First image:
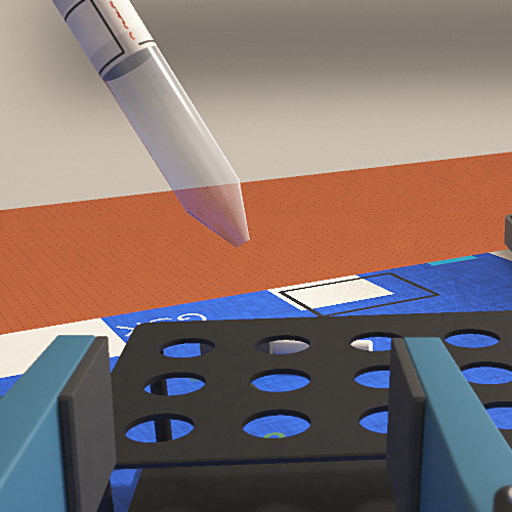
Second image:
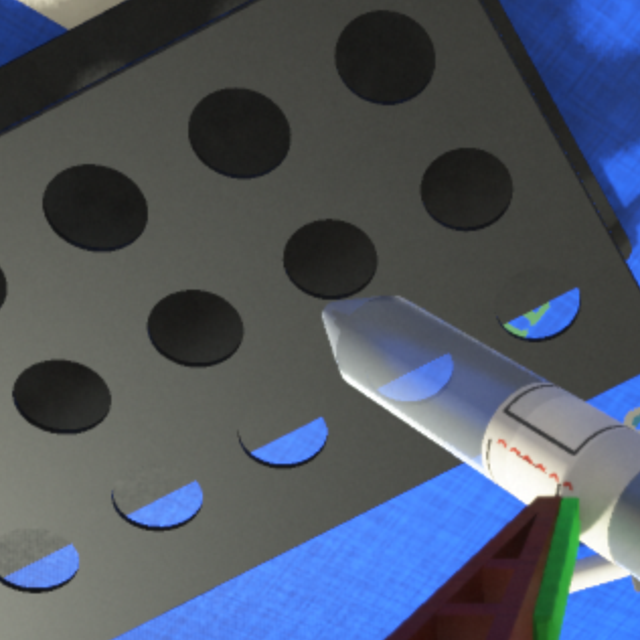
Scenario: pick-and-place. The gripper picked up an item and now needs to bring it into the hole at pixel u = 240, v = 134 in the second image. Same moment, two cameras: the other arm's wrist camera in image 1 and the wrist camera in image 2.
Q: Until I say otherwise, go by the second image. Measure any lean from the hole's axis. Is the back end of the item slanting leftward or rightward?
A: It slants rightward.
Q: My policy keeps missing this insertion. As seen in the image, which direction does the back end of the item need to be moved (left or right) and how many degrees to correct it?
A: Left, 30 degrees
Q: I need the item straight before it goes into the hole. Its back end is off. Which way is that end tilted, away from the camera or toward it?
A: Toward the camera.
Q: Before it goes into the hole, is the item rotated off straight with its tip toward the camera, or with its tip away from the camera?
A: It's rotated with its tip away from the camera.
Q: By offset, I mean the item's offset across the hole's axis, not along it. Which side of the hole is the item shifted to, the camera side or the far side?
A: The far side, 10 mm.
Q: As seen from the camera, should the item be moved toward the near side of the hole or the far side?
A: near
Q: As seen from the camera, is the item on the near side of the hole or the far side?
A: far
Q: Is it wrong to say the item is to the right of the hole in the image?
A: No
